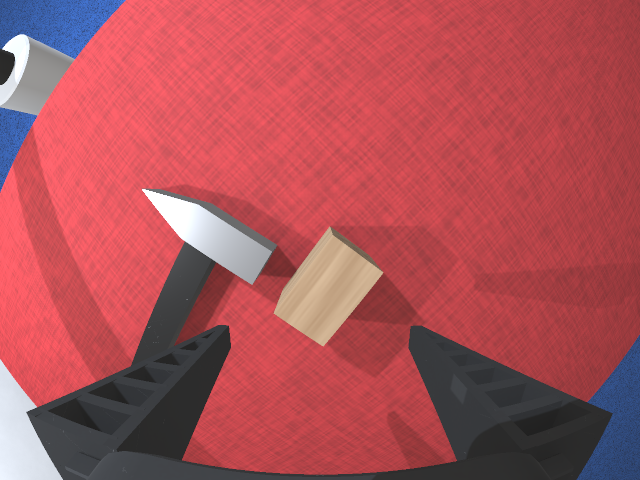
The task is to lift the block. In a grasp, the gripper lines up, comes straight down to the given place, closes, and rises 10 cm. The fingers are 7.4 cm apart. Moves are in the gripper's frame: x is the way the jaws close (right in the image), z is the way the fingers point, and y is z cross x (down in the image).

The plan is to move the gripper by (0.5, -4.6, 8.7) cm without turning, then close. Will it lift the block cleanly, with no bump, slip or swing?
No
